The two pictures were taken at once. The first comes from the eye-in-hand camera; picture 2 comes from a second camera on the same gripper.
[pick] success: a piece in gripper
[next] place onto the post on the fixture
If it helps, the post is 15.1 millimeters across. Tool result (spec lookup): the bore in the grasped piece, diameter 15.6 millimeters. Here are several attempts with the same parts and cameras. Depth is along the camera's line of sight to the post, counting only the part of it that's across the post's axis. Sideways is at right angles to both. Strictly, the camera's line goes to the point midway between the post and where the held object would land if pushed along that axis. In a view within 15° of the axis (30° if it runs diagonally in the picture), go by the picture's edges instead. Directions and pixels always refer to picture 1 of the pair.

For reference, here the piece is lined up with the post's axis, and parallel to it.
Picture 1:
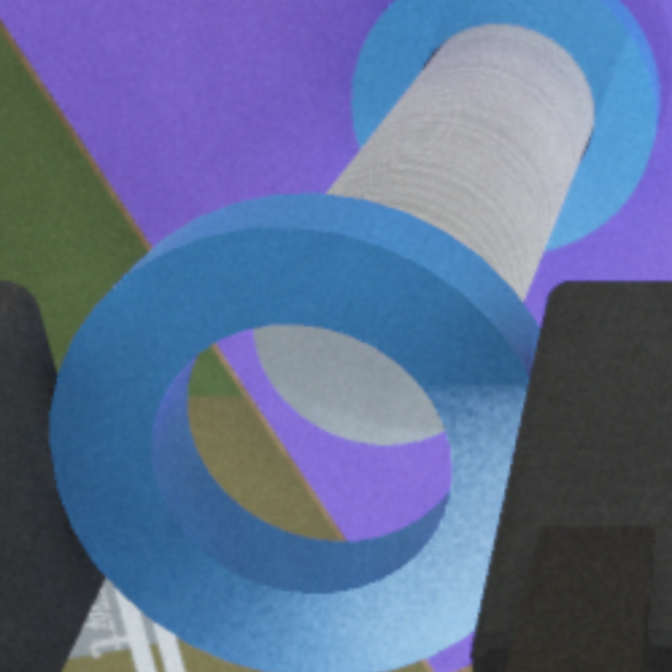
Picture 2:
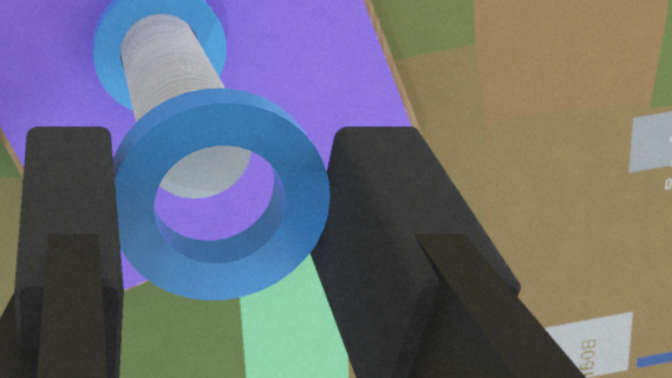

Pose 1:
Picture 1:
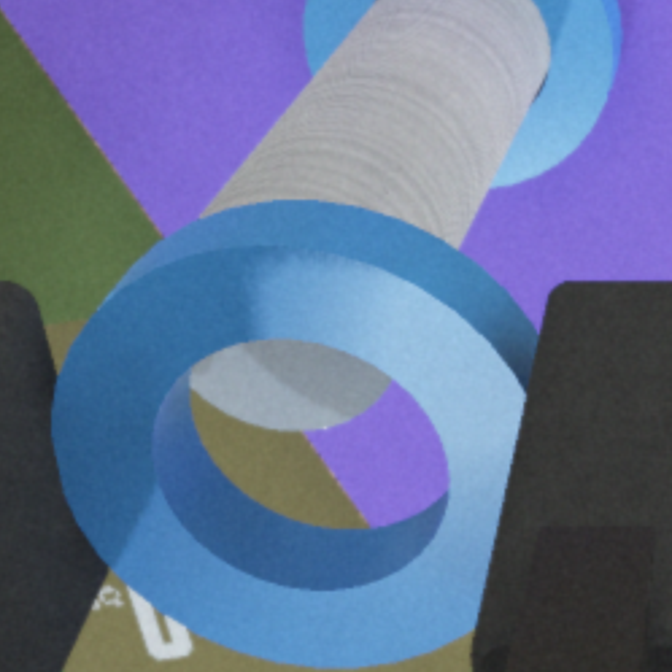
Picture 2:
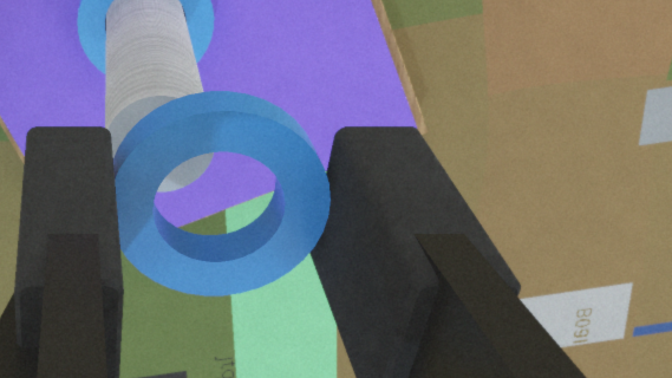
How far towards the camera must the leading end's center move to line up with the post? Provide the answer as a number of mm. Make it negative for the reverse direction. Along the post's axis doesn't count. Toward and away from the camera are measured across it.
-3

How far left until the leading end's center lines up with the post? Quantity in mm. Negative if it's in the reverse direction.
+5

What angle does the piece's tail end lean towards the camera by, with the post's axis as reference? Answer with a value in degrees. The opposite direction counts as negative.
0

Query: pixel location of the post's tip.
(278, 324)

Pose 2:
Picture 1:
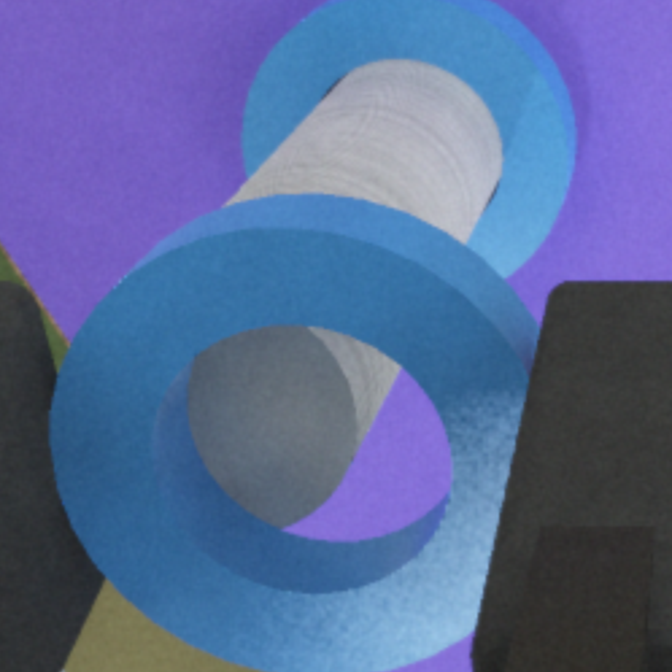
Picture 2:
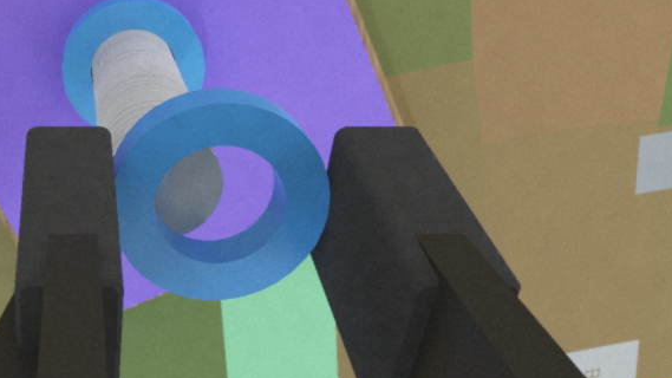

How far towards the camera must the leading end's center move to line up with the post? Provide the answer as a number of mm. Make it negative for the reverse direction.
-3

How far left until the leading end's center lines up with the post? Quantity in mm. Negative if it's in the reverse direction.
+5

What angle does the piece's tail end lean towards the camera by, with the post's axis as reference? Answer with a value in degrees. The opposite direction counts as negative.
0

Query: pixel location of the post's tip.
(220, 416)

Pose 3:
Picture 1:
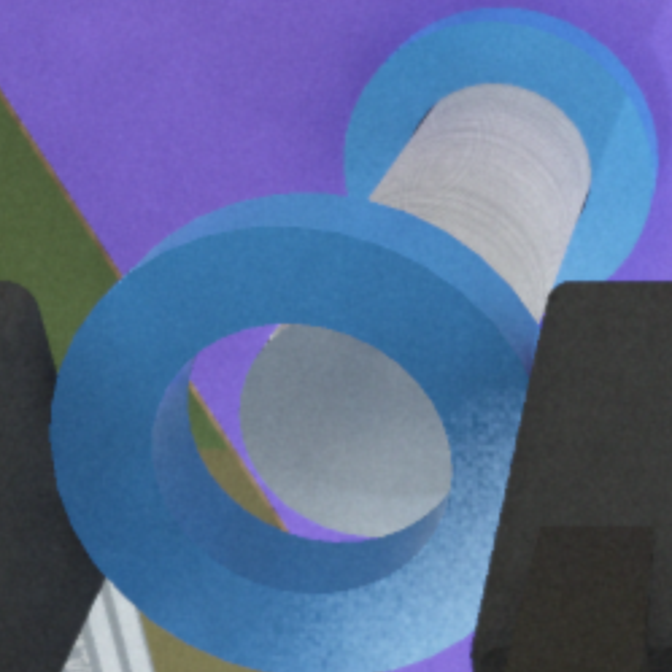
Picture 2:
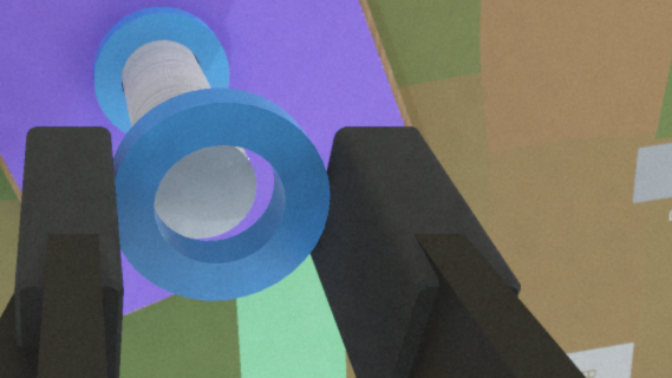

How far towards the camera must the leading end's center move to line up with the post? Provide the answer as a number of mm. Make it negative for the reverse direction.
-3

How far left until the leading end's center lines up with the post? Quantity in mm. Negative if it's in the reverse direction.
-2

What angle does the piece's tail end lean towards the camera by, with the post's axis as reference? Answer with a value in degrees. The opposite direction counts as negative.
0

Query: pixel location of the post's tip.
(366, 424)

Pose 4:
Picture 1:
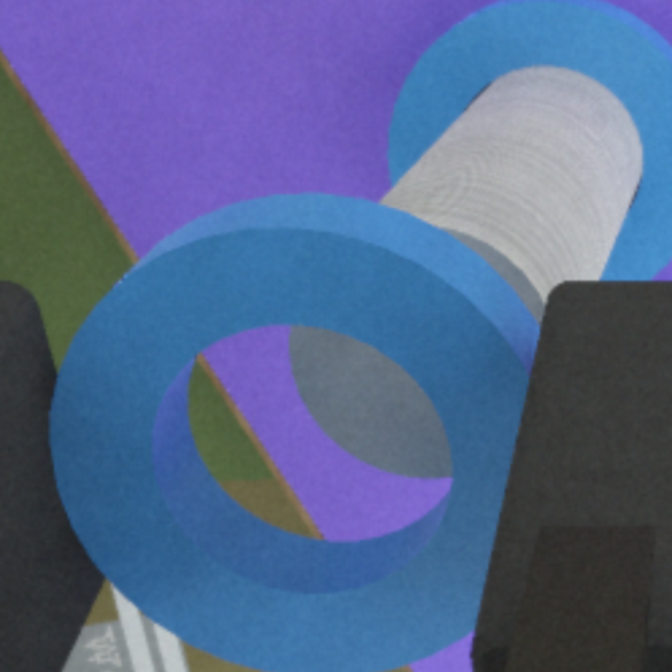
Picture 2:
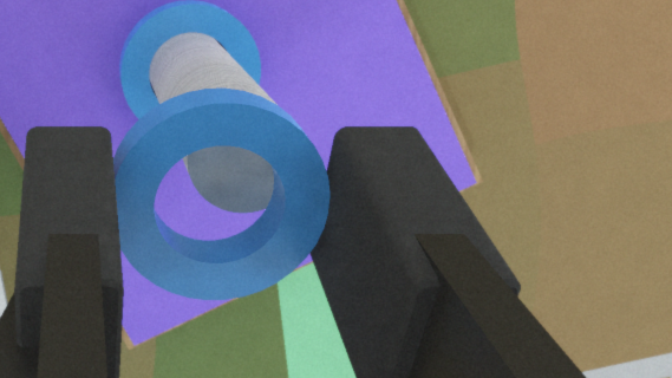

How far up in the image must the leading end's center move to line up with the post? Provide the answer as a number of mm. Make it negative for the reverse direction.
+3

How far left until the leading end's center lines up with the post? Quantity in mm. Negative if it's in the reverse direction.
-5

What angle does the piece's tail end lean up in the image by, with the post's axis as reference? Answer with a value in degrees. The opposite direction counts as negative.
-5

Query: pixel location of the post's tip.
(423, 354)

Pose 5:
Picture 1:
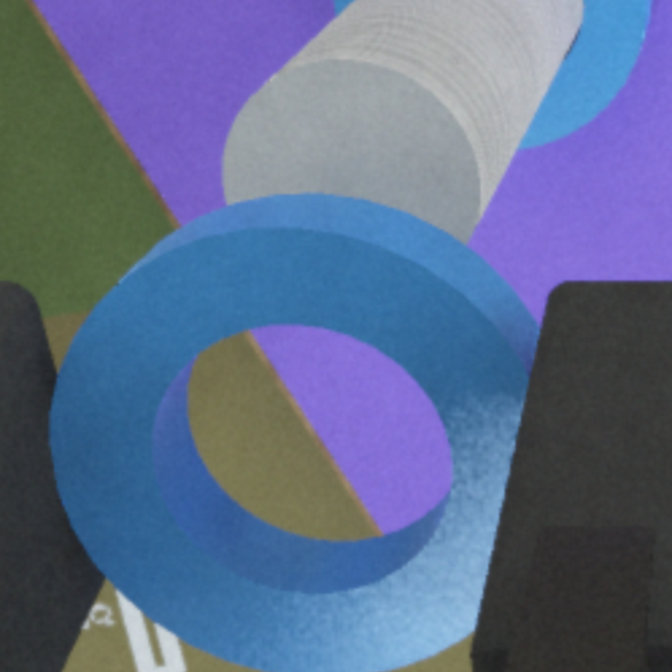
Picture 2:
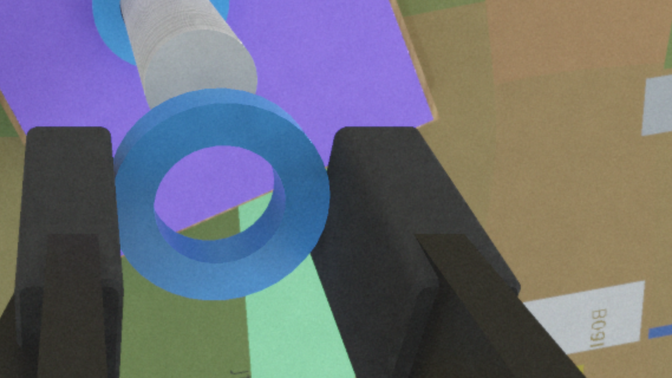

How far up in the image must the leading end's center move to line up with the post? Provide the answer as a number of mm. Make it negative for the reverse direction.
+10

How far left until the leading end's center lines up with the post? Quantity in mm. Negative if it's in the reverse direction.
0

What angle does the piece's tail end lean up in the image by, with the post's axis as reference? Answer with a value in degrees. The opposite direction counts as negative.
0

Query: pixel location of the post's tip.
(351, 184)
